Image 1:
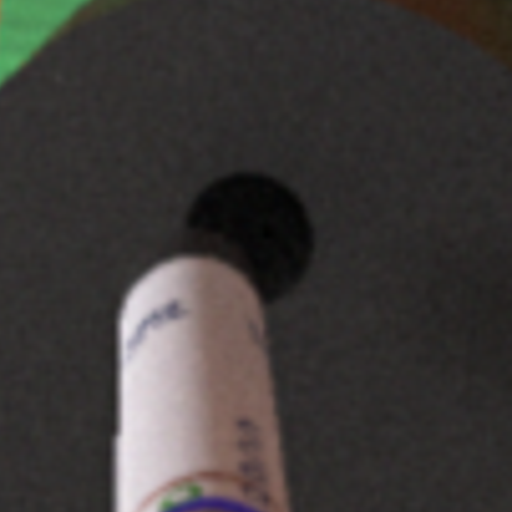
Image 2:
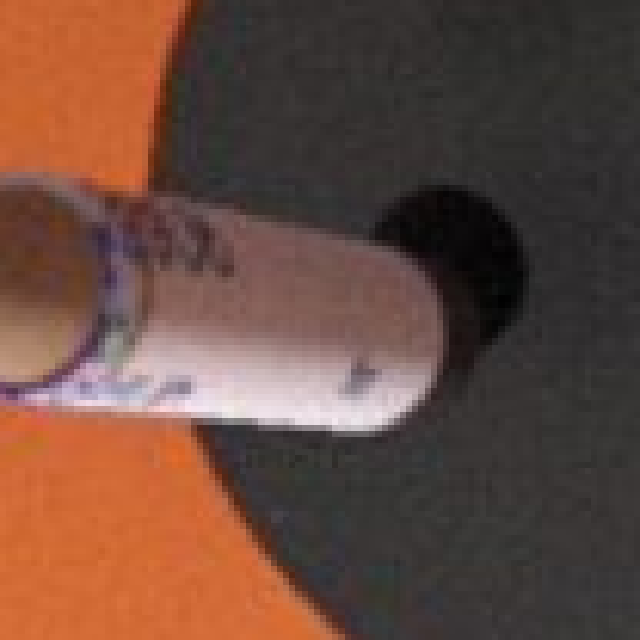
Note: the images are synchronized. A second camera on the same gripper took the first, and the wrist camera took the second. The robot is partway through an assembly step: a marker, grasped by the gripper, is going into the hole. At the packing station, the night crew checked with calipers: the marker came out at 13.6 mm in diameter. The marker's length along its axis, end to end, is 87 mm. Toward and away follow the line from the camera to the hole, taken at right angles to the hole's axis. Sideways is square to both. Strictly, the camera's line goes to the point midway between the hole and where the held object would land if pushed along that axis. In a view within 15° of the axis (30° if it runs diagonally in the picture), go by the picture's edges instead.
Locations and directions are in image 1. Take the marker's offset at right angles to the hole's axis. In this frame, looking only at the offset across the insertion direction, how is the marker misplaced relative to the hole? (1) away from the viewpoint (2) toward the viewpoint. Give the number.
1
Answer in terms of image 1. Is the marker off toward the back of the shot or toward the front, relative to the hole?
Toward the back
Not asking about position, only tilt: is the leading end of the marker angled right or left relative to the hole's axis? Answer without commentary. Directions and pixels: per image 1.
Left
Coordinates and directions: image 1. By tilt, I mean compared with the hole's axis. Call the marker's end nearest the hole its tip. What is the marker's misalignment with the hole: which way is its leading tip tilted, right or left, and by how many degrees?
Left, 12 degrees
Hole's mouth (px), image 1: (248,238)
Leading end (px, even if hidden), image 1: (190,295)
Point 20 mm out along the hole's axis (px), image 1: (209,309)
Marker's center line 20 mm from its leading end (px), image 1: (195,377)
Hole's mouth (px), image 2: (445,270)
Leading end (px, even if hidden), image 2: (401,342)
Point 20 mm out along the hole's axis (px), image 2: (342,312)
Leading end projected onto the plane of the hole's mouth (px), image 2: (464,314)
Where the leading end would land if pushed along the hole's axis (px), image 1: (215,251)
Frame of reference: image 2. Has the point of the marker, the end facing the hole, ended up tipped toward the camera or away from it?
Away from it
